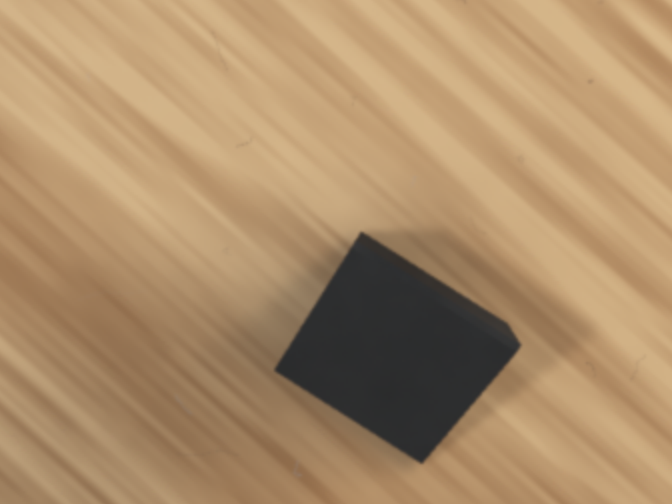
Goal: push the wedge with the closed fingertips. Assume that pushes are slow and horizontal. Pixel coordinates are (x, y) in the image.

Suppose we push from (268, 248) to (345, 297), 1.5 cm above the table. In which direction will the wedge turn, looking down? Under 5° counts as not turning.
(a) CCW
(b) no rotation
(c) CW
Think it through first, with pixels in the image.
In the image, it goes mostly right.
The center of mass is at (403, 333).
The push's line passes through the center of mass.
Pushing right, through the center of mass, slides it with almost no turn.
Answer: b
